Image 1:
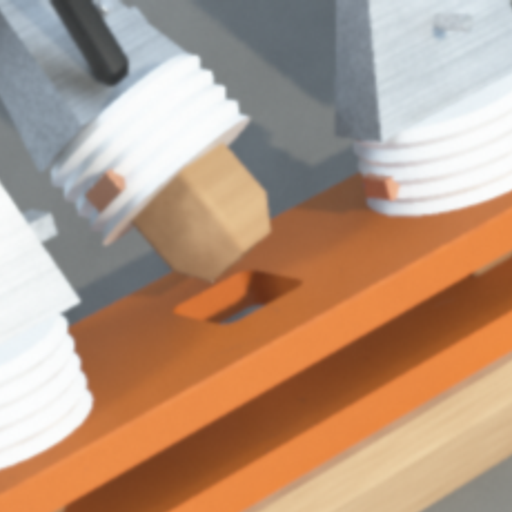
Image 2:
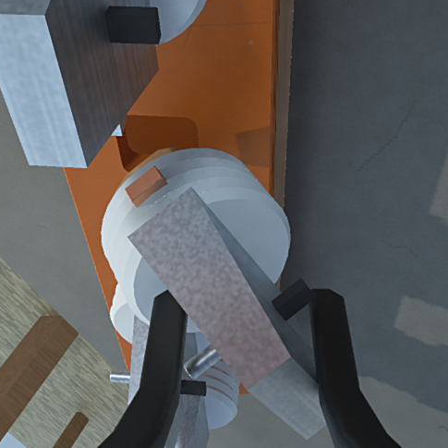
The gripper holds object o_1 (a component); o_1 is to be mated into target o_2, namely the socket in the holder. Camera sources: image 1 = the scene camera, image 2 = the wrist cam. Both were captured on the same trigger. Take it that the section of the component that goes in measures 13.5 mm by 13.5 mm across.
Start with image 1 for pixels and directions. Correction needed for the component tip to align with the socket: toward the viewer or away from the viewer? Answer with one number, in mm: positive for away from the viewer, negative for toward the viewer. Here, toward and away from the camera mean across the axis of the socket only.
-1.2
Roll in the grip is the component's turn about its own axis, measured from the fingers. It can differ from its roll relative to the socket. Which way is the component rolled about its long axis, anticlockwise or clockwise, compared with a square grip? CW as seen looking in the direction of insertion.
anticlockwise
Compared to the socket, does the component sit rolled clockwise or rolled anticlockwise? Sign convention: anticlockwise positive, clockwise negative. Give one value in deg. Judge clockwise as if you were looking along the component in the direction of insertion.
26.2
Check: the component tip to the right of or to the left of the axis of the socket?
right
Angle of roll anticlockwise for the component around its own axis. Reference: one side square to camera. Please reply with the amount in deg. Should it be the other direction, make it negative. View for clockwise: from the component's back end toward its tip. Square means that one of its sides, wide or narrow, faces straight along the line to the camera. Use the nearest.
-35.5
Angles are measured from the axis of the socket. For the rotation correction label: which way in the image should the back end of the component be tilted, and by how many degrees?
Right, 24.2°
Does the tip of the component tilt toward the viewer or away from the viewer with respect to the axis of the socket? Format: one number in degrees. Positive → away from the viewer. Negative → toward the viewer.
-22.4
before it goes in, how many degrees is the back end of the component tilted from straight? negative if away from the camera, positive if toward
-22.4°
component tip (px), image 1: (241, 257)
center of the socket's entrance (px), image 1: (237, 296)
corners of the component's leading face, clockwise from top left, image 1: (209, 284), (245, 251), (272, 230), (237, 263)
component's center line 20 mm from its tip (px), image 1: (152, 153)
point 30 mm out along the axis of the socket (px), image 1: (181, 105)
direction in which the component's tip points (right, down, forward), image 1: [0.65, 0.76, 0.00]
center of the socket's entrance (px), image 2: (158, 147)
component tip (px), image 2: (154, 176)
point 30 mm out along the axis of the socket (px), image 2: (125, 279)
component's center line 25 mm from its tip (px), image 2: (208, 259)
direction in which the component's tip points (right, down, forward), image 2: [-0.42, -0.55, 0.72]
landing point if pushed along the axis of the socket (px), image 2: (159, 156)
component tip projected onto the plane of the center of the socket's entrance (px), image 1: (250, 289)
